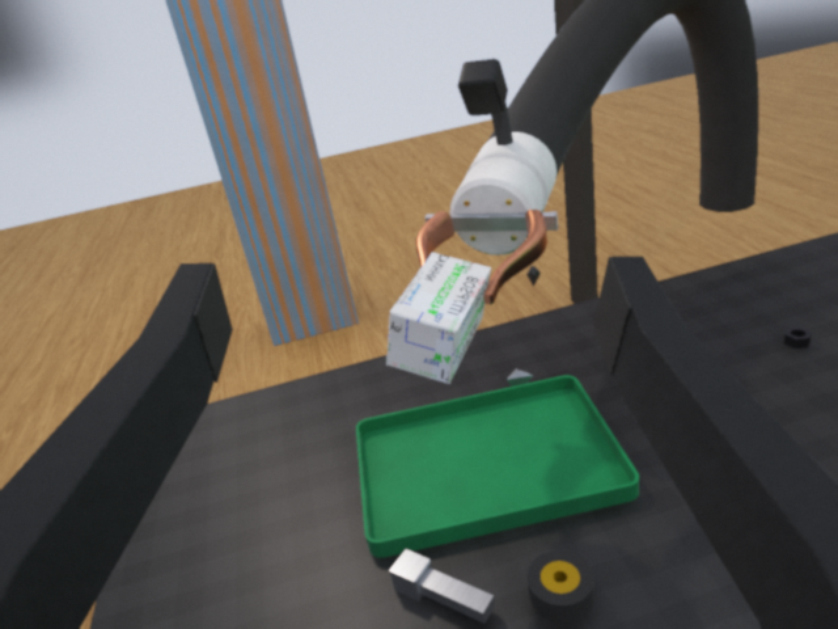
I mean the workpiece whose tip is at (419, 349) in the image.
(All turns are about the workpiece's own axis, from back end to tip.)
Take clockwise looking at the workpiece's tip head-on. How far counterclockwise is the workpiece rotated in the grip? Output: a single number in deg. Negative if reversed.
-16
